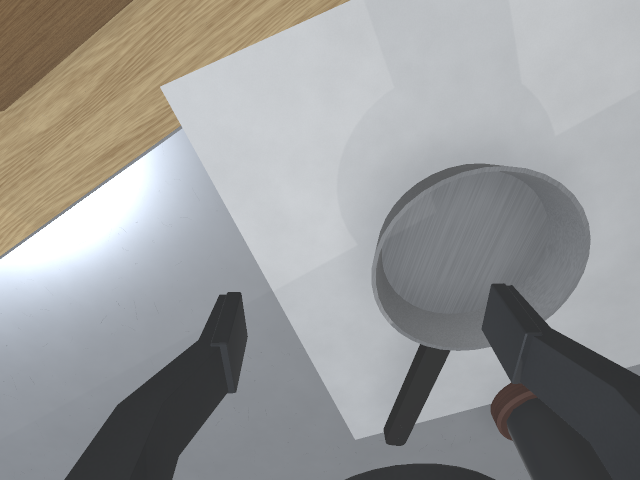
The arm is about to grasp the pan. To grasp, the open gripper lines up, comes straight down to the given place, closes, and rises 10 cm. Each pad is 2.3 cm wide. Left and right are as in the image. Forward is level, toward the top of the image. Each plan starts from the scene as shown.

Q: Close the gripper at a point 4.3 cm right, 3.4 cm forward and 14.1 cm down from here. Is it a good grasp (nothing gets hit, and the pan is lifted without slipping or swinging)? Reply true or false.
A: false

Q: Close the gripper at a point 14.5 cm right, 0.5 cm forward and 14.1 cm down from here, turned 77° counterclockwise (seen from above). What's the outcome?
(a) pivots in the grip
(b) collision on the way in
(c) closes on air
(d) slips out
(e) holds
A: a
